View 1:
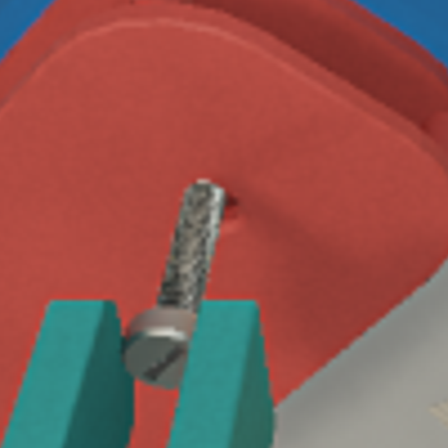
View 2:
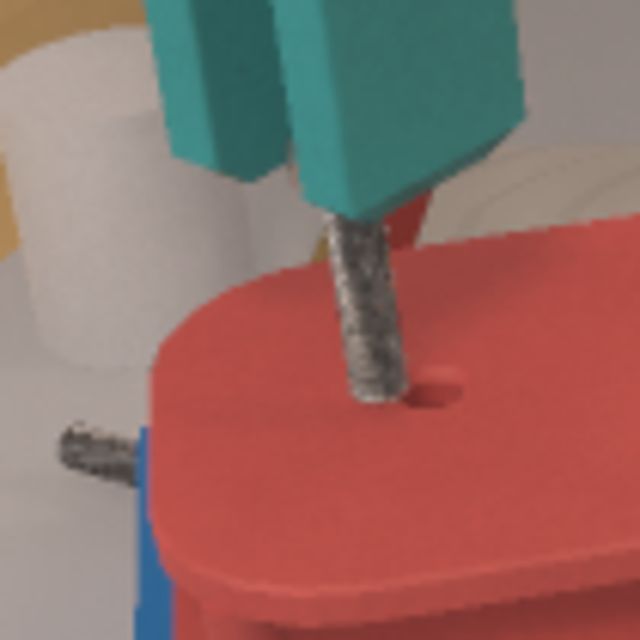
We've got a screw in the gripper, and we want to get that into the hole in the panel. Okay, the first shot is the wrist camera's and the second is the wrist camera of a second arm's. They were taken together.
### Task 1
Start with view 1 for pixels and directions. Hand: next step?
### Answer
Shift the screw 1.5 mm right and 4.7 mm farther from the camera. Then guide it straight in.
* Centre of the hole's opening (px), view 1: (218, 213)
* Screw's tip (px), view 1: (205, 195)
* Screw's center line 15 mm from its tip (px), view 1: (174, 323)
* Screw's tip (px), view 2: (379, 390)
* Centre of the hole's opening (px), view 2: (431, 386)
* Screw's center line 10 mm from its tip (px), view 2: (360, 260)
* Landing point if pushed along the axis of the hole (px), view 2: (383, 419)
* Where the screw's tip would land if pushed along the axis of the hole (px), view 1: (210, 177)
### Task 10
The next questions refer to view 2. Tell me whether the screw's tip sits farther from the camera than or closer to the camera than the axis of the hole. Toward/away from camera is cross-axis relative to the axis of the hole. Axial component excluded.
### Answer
Closer
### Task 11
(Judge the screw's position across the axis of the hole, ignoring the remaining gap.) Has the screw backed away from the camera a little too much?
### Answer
No
